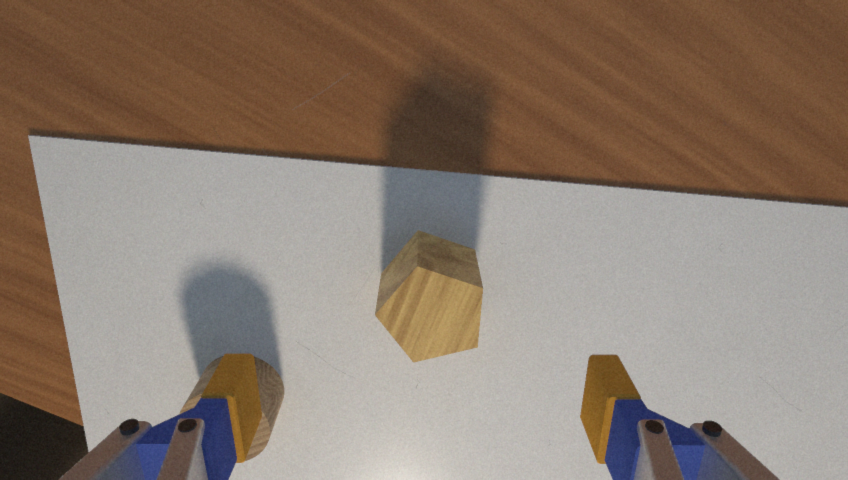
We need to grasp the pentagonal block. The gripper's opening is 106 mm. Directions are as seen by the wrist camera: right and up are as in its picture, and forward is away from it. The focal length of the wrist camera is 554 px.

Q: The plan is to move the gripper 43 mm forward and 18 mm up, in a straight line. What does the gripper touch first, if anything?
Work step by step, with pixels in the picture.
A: Path of the gripper's tip: [421, 386] to [421, 313]
Height above the table: 105 mm to 58 mm
Nothing is in the way.
Answer: Nothing

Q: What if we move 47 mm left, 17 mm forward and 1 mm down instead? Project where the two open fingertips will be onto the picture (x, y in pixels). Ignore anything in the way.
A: [140, 377] and [437, 378]

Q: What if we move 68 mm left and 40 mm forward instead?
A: [118, 359] and [384, 360]

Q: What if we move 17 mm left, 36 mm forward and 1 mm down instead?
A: [242, 365] and [513, 366]

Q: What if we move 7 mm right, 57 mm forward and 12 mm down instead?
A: [315, 378] and [562, 379]

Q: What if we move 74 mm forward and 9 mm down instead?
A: [306, 362] and [537, 363]

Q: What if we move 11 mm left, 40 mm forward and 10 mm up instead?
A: [262, 333] and [528, 333]

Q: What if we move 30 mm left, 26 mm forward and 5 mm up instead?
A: [199, 353] and [484, 354]

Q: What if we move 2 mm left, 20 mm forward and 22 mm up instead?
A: [268, 309] and [561, 310]
